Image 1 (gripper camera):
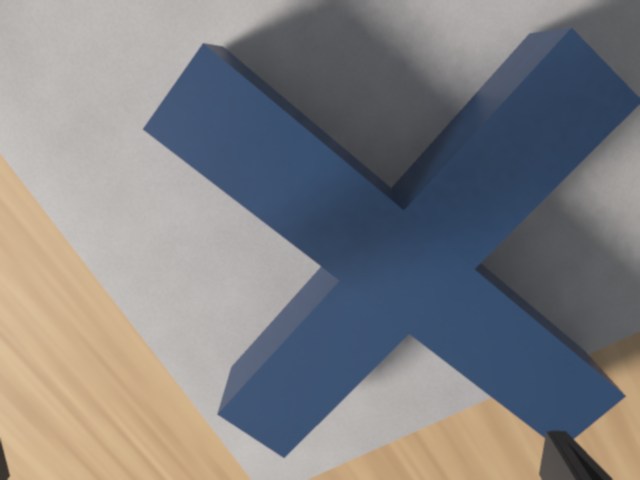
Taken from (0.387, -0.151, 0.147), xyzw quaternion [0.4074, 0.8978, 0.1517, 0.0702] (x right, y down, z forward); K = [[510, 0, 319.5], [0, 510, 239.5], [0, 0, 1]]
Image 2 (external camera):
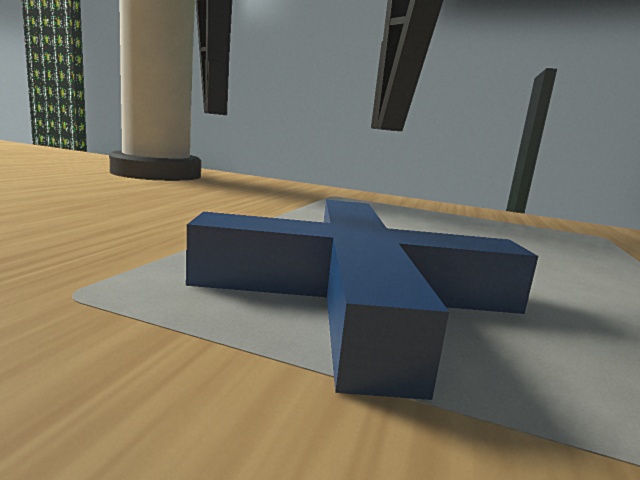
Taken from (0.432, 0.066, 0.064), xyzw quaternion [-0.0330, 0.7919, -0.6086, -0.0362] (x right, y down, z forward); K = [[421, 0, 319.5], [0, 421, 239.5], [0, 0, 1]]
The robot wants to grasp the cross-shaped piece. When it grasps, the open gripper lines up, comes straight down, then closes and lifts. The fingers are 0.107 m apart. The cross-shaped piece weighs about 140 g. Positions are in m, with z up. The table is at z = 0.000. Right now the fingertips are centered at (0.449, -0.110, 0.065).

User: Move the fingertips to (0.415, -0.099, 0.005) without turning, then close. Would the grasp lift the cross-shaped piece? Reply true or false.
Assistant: true

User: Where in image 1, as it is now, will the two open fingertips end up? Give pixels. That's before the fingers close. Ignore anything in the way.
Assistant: (211, 258) and (570, 256)

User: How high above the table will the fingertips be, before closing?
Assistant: 0.005 m

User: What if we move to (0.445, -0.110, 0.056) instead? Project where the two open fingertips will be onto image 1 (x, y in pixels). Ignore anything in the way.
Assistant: (40, 411) and (539, 410)
